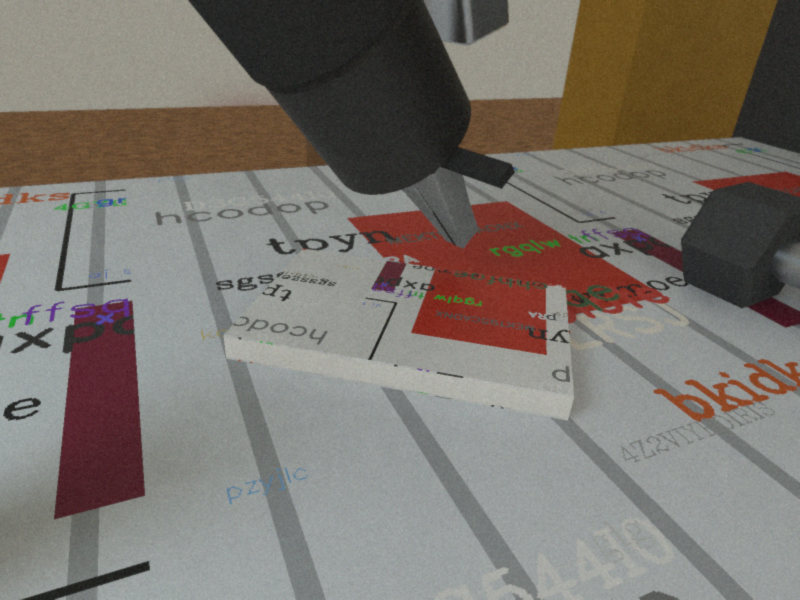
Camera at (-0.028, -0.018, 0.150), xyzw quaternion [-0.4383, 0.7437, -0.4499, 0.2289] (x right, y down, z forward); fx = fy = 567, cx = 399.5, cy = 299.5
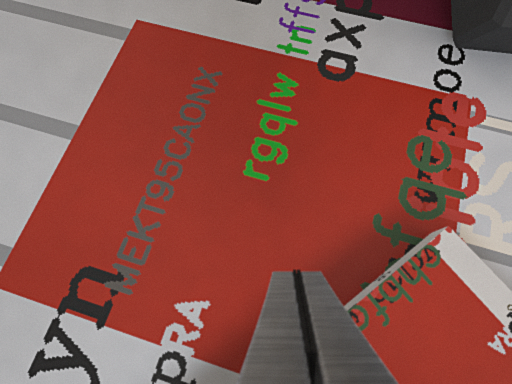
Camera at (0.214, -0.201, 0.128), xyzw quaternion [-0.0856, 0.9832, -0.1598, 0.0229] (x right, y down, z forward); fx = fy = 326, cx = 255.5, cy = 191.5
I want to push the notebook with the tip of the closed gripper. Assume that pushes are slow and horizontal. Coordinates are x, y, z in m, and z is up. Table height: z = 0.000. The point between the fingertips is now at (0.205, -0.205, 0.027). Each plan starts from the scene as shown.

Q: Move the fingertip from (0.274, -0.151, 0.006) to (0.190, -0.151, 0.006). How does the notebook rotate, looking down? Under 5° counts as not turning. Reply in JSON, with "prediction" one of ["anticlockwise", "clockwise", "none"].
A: {"prediction": "anticlockwise"}

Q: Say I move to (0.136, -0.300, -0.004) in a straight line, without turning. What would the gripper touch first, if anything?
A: The table

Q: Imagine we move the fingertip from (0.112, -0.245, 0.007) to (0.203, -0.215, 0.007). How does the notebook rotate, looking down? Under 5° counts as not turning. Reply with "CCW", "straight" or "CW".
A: CCW

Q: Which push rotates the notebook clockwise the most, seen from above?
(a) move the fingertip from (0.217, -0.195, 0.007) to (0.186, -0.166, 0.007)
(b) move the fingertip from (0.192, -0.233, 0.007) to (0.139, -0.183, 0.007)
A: (b)

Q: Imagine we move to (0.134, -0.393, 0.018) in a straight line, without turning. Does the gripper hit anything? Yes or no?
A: Yes

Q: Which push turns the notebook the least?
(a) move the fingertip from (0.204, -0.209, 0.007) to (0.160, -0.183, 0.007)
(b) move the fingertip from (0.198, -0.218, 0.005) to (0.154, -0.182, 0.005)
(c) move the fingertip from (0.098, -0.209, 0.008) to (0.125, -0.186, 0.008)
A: (c)

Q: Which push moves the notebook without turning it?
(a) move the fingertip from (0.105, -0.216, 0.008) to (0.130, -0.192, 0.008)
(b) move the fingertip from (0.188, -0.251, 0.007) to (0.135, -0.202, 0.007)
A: (a)
